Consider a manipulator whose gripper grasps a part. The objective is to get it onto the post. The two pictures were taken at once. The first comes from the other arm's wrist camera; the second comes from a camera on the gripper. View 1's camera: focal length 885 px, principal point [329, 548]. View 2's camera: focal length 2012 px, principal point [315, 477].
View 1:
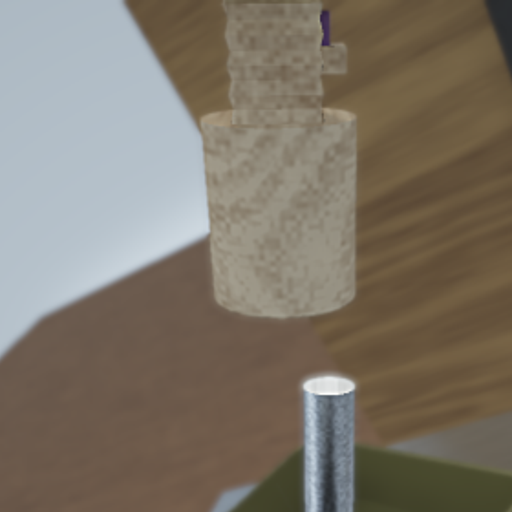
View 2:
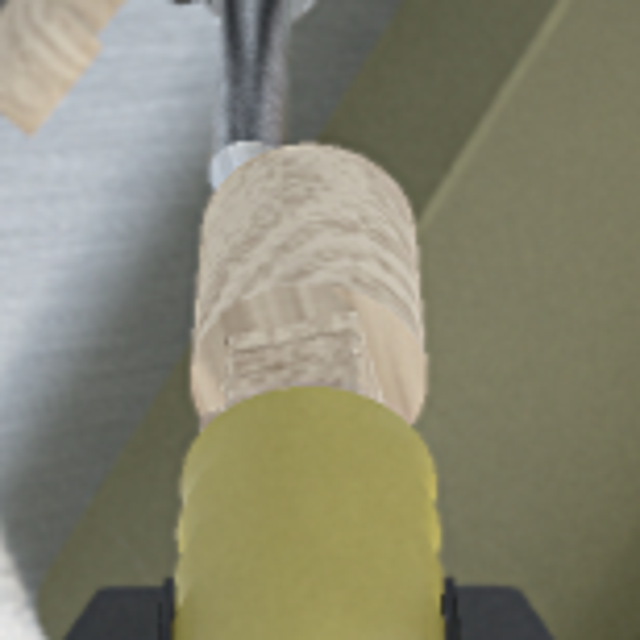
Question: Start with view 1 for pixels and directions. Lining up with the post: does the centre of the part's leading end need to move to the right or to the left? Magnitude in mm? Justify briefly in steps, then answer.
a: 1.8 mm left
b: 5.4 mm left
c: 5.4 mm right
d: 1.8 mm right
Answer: Leading end at [285, 296], post at [329, 385]
Gap along the axis ≈ 11.9 mm
Pushed straight on, it lands at [287, 387]
Its miss has a component of 41.6 px to the left
Scale that way ≈ 7.66 px/mm
Offset = 41.6 / 7.66 = 5.4 mm
Answer: c
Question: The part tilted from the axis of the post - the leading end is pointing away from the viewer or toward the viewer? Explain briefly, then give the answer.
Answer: If it were straight, the part would be seen about 75° from end-on
It's seen about 73° from end-on
Its rear end leans 75 - 73 = 2° toward the viewer, so its leading end points away from the viewer
Answer: Away
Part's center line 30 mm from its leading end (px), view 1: [274, 12]
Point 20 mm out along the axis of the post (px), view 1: [329, 226]
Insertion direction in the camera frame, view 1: [0.00, 0.86, 0.51]
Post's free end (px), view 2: [249, 174]
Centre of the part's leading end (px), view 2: [308, 236]
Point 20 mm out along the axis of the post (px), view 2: [243, 315]
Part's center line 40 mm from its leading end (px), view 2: [308, 563]
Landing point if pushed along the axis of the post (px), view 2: [308, 155]
